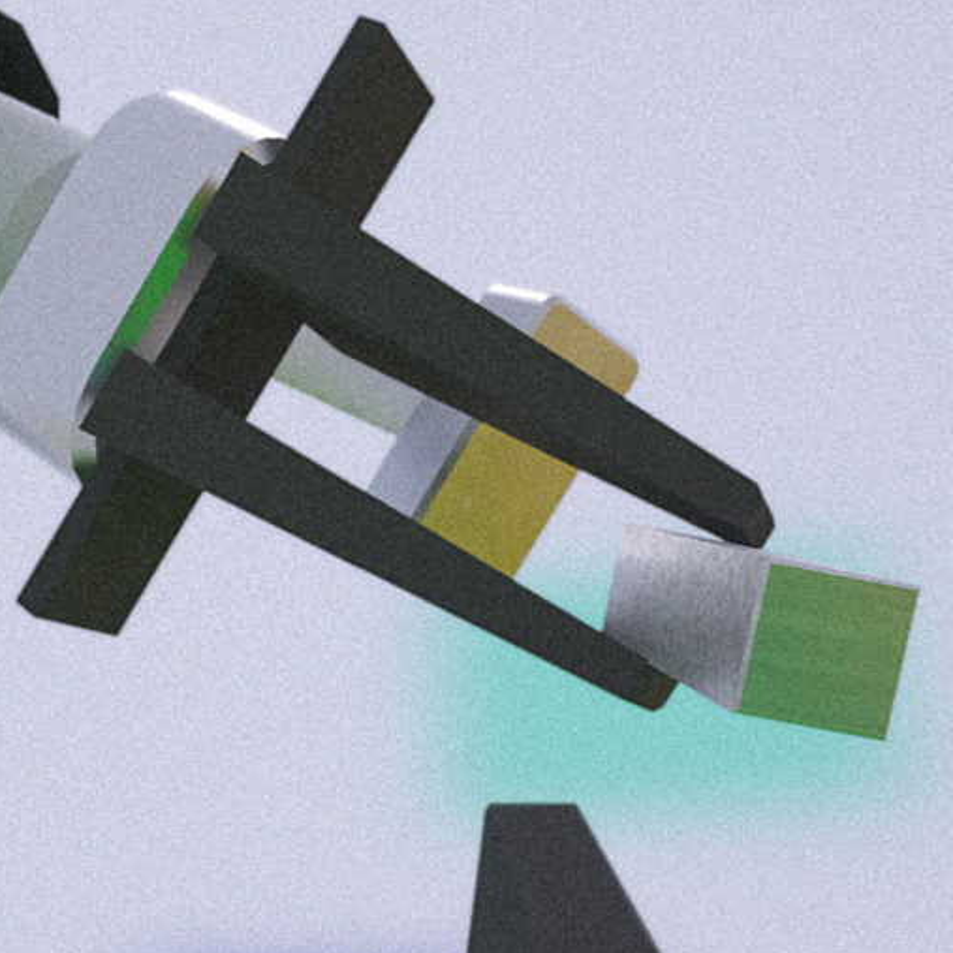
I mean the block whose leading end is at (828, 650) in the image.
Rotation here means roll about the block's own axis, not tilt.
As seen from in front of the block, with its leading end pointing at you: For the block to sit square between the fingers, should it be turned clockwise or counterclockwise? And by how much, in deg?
20° clockwise
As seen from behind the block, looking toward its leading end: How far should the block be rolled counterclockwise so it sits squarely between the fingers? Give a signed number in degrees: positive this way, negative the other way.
20
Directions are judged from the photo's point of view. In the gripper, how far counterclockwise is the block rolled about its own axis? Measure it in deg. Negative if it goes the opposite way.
20
